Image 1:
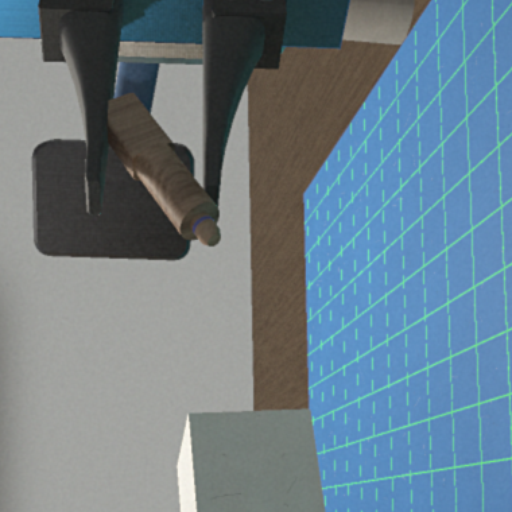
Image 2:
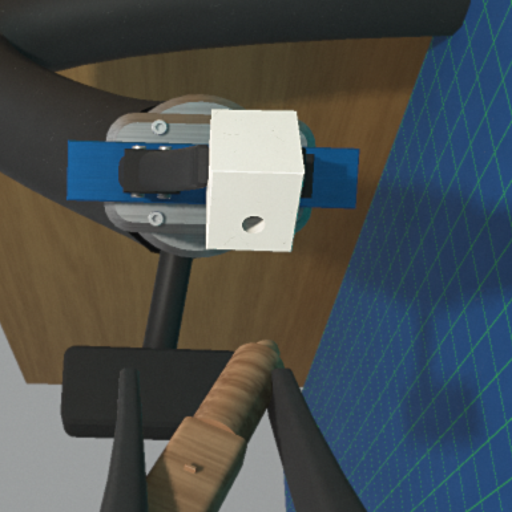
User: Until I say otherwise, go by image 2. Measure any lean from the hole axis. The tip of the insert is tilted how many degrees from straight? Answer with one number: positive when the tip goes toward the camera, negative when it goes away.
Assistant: -15°
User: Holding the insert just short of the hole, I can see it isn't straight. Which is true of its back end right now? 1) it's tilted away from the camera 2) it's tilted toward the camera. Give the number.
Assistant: 2
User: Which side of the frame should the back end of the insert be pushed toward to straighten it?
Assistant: Right
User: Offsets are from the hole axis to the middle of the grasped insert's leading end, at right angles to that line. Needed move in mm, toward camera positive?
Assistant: -9.3 mm
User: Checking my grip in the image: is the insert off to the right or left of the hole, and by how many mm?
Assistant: Right, 1.6 mm
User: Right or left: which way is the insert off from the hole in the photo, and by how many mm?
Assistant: Right, 1.6 mm
